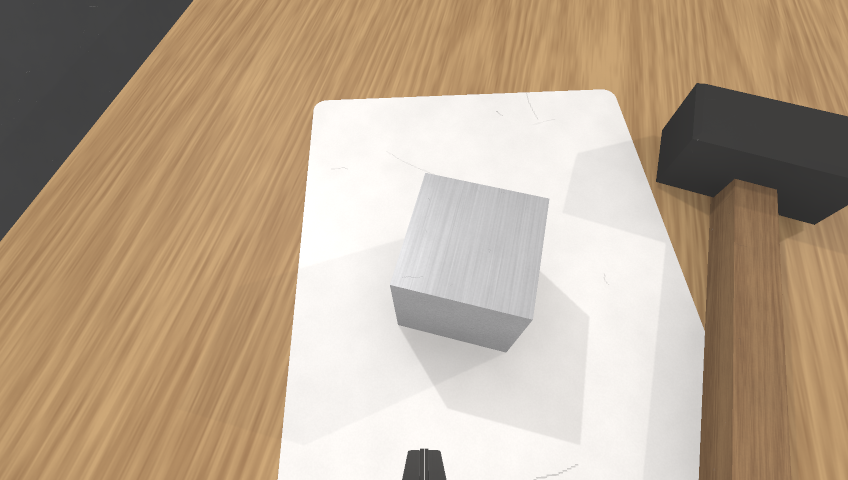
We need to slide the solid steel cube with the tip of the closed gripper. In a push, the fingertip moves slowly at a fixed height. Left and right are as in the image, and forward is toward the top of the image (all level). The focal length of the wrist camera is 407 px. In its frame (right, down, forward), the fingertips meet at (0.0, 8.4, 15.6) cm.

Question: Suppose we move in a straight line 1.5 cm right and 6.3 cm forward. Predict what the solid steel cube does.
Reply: It slides along with almost no turn.

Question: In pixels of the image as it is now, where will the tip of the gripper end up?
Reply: (457, 301)
